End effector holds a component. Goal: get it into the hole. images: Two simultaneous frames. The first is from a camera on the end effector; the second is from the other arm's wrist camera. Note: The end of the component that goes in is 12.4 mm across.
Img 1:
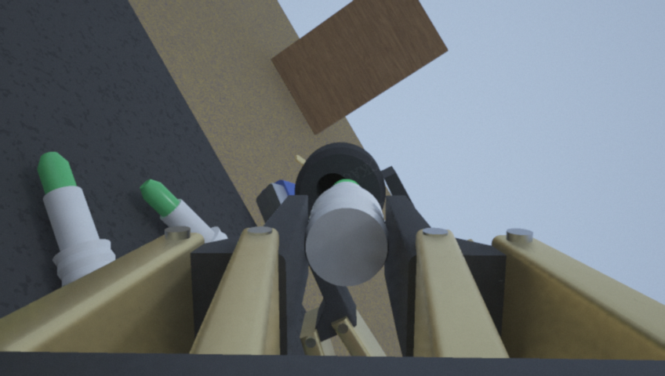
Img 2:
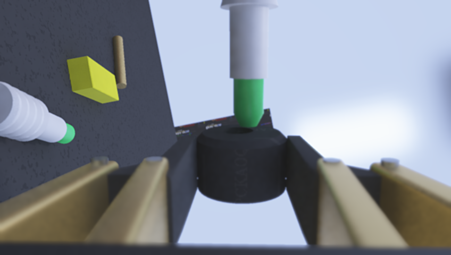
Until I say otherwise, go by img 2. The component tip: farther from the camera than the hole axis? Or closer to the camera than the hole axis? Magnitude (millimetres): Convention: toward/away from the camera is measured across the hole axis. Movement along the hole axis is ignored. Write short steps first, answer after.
Tip at x=248, y=125, hole at x=237, y=130
Gap along the axis ≈ 2.7 mm
Pushed straight in, it lands at x=248, y=131
Its miss has a component of 1.4 px closer to the camera
Scale that way ≈ 0.51 px/mm
Offset = 1.4 / 0.51 = 2.7 mm
Final answer: closer, 2.7 mm
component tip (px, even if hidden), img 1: x=346, y=192
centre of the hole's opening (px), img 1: x=332, y=189
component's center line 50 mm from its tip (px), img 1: x=346, y=223
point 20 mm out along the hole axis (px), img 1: x=331, y=200
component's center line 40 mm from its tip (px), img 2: x=248, y=24
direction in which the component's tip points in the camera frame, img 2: [0.01, 0.98, 0.20]
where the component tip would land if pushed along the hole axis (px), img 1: x=346, y=191
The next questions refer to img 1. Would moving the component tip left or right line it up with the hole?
left
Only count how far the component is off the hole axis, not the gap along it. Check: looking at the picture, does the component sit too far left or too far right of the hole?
Too far right
